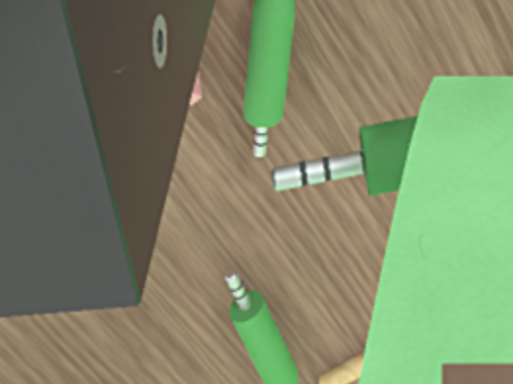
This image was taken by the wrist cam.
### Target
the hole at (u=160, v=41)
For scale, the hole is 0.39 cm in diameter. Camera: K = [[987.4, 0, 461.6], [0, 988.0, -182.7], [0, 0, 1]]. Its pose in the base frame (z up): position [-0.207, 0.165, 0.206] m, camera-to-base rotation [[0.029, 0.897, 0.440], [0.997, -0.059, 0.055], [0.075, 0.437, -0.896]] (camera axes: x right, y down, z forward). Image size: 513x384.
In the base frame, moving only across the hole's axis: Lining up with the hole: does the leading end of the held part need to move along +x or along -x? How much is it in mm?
-x, 18 mm
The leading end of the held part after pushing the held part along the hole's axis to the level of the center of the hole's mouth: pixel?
(162, 188)
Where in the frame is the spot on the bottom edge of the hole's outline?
(159, 54)
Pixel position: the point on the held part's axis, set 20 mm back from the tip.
(402, 153)
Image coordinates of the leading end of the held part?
(272, 179)
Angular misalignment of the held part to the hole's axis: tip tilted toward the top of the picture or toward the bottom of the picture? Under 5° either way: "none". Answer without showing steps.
Down
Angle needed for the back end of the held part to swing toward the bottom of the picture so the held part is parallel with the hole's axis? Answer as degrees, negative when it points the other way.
6
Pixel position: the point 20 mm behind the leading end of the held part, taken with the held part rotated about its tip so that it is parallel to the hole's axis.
(404, 169)
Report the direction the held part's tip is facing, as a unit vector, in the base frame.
[0.00, -0.99, 0.16]
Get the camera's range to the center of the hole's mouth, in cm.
16.2 cm
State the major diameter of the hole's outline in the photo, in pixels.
26 px
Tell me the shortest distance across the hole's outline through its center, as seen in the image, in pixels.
7 px
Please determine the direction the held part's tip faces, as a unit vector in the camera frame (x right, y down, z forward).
[-0.97, 0.13, -0.20]
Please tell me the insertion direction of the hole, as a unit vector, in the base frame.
[0.00, -1.00, 0.00]
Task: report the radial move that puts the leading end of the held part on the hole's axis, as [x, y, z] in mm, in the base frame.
[-17.5, 0.0, -12.6]
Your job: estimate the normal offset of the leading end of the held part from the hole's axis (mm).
22 mm
